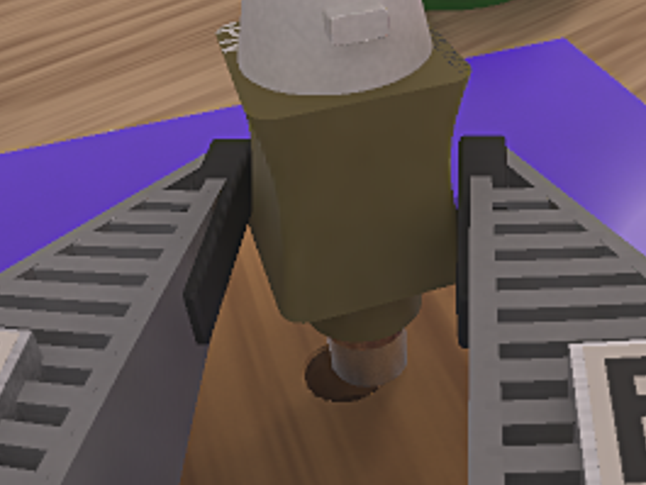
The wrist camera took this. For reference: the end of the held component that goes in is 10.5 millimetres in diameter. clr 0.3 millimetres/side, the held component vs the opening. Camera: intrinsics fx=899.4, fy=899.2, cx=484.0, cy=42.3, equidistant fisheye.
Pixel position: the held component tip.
(369, 361)
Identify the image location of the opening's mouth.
(344, 370)
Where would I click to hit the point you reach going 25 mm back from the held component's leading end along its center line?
(352, 216)
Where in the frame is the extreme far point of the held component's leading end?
(365, 337)
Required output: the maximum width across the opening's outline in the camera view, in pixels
80 px
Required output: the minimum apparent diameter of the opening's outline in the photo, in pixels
56 px
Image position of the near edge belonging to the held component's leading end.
(374, 386)
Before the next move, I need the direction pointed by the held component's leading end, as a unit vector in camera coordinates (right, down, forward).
[0.01, 0.91, 0.42]
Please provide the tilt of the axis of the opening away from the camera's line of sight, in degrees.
44°
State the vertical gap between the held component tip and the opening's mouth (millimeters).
0 mm
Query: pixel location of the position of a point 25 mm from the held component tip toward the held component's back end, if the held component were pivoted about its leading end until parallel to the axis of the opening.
(351, 217)
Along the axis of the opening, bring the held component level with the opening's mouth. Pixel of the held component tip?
(370, 362)
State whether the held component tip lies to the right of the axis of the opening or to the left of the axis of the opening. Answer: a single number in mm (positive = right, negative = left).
4
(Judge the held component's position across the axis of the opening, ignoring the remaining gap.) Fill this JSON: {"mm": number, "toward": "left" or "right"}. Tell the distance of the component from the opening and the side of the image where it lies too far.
{"mm": 4, "toward": "right"}
